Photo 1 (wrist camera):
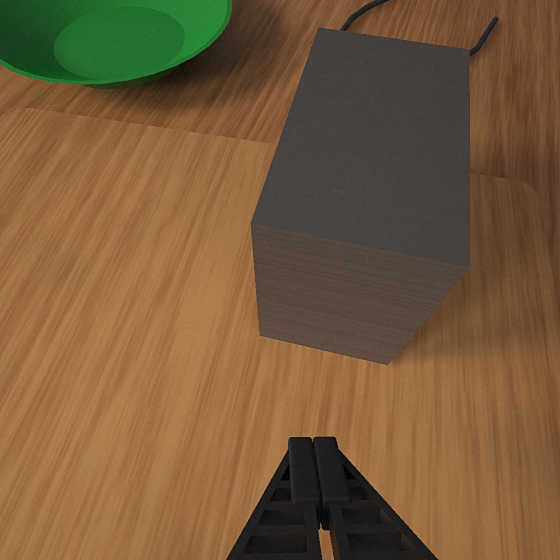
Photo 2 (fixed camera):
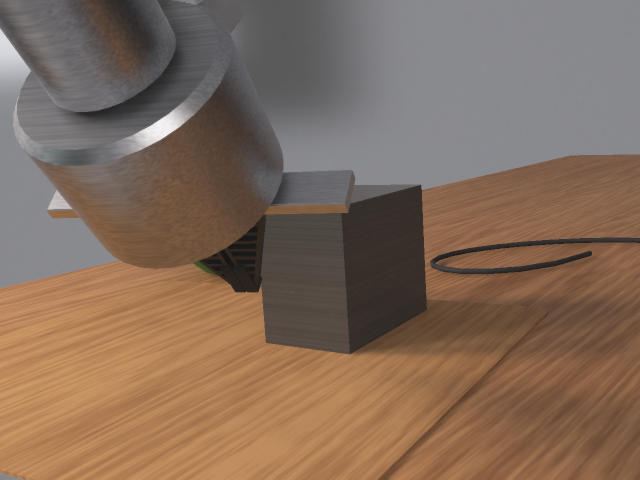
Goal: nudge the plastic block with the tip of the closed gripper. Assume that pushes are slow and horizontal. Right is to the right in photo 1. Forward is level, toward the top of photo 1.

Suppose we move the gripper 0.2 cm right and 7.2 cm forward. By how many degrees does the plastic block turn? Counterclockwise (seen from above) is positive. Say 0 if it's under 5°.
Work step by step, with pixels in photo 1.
The push goes from (311, 450) to (310, 223).
In photo 1, it goes mostly up.
The center of mass is at (354, 205). Projected to the push's height, it's at (357, 195).
The push's line passes left of the center of mass.
Pushing up, left of the center of mass, turns it clockwise.
Answer: -11

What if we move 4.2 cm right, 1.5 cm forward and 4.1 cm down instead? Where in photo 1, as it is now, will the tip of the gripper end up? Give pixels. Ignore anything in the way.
(415, 417)

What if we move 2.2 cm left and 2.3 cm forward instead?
(229, 360)
